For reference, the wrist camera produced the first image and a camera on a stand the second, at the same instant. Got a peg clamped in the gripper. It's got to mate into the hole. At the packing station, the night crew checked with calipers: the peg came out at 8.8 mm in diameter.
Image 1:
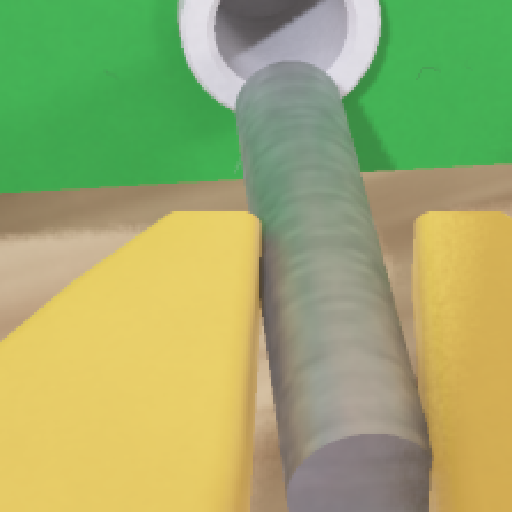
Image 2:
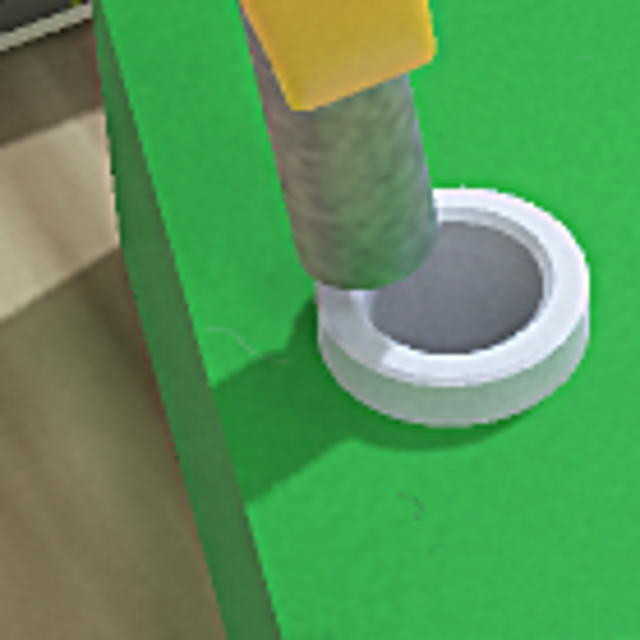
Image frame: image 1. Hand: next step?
Tilt the peg's back end 4 deg right and 5 deg toward the camera, pivoting on its leading end. Shift the peg 0.002 m right and 0.005 m toward the camera. Then guide it straight in.
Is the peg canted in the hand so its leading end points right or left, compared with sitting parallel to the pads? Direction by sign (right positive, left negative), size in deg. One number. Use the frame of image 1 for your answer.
-7
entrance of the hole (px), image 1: (282,29)
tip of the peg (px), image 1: (288,108)
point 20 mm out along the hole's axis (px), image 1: (318,126)
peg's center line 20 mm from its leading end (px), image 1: (316,247)
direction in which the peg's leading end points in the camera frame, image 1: [-0.13, -0.56, 0.82]
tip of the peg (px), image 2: (367,238)
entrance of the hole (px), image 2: (451,279)
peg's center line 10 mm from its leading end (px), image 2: (341,118)
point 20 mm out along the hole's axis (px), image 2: (440,40)
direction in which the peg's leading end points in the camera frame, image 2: [0.13, 0.77, 0.62]
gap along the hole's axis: 0.005 m
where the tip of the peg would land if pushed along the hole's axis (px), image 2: (371,294)
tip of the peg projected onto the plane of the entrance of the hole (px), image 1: (281,85)
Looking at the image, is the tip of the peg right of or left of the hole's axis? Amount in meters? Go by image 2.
0.005 m left
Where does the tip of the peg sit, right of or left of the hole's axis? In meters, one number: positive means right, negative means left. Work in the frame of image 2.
-0.005
